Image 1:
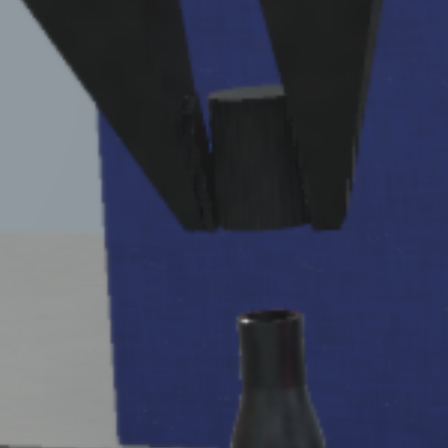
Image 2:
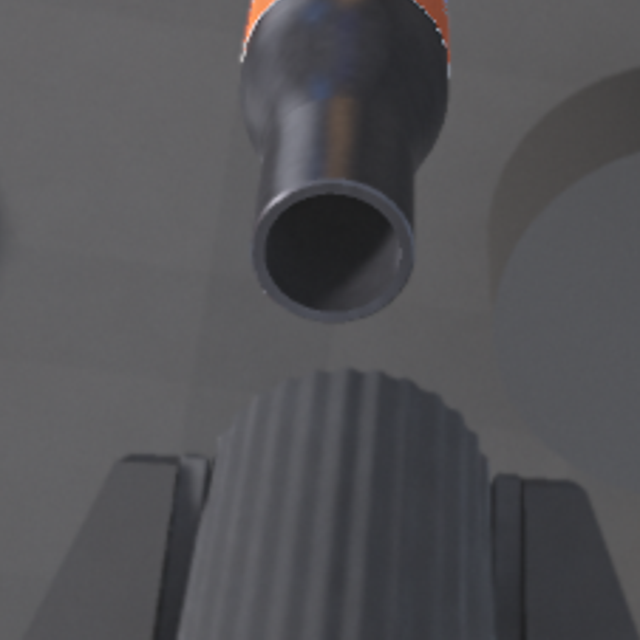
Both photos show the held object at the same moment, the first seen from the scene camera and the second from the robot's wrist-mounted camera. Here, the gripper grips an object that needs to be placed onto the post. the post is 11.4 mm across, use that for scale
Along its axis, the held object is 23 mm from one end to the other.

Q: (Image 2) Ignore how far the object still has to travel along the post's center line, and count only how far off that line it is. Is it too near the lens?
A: No
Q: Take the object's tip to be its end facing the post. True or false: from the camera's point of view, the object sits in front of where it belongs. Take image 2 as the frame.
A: False
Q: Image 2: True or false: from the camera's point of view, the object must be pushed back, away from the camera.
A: False
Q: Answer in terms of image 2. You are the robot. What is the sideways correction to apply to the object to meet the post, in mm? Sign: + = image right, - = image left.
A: -2.1 mm
